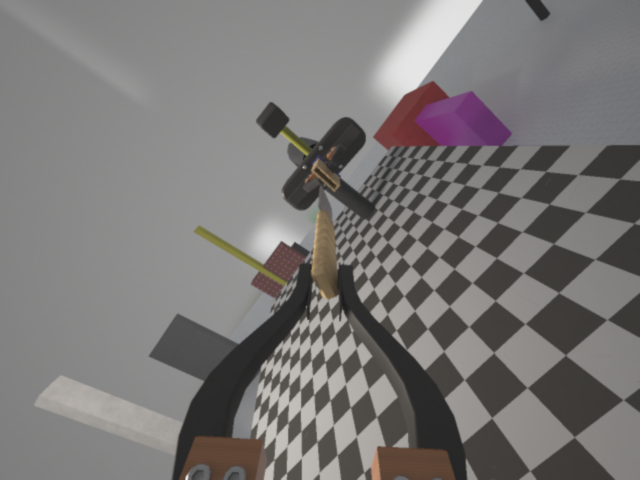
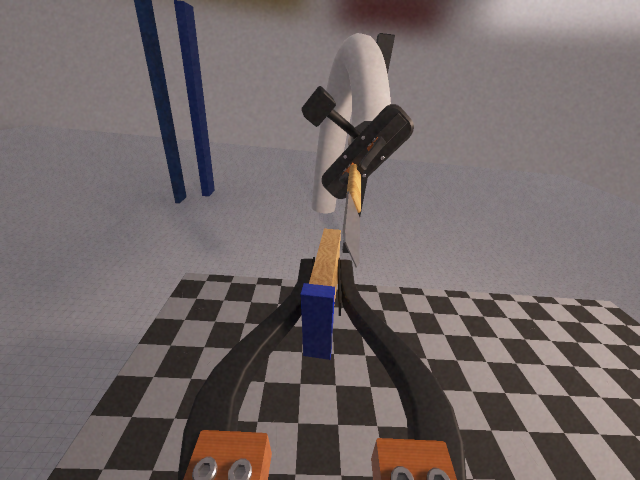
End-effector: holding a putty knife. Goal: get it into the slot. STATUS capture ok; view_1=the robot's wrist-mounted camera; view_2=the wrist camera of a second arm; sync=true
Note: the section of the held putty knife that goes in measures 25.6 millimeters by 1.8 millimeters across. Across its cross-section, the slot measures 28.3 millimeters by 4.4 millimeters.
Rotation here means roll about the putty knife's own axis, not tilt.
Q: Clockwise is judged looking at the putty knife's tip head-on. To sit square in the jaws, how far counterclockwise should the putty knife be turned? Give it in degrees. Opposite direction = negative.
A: +25

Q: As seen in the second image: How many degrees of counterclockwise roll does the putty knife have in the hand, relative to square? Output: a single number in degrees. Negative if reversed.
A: -25
